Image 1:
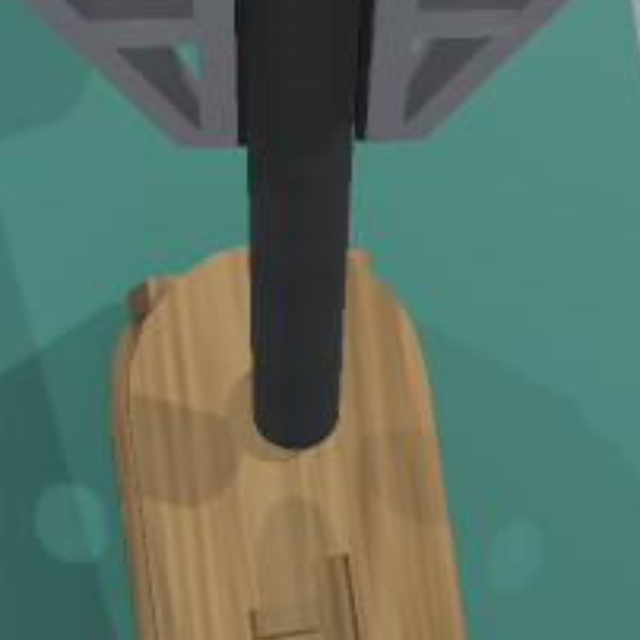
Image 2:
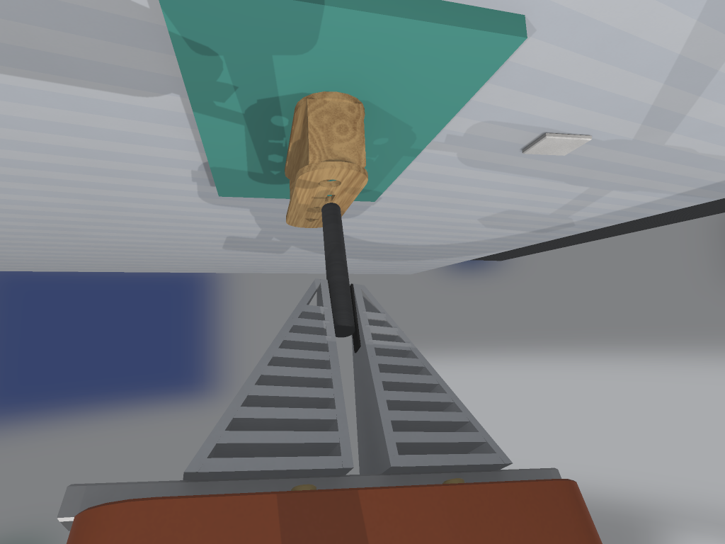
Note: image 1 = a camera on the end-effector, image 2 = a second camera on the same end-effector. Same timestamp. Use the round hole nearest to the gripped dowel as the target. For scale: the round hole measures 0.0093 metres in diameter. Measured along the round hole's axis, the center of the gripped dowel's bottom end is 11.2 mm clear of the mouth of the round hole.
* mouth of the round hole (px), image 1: [275, 412]
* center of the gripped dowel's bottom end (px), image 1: [295, 411]
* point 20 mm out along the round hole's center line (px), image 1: [314, 415]
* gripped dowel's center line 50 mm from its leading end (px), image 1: [302, 18]
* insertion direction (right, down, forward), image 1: [-0.20, 0.14, 0.97]
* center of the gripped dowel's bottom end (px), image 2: [331, 210]
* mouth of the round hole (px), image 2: [329, 183]
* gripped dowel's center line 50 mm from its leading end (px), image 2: [340, 311]
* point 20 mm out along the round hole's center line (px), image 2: [331, 231]
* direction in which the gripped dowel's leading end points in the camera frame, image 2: [-0.12, -0.76, 0.64]
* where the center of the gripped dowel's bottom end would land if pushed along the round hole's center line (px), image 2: [330, 183]
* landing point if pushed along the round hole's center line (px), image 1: [275, 410]

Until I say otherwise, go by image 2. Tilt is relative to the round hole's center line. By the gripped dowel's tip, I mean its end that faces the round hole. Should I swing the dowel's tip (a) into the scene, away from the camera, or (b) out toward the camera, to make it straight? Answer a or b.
b

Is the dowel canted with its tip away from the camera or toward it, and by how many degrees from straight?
Tip away from the camera, 33°

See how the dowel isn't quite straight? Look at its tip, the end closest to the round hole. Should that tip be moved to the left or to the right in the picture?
Right

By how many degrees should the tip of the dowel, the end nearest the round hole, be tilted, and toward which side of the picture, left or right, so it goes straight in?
2° to the right
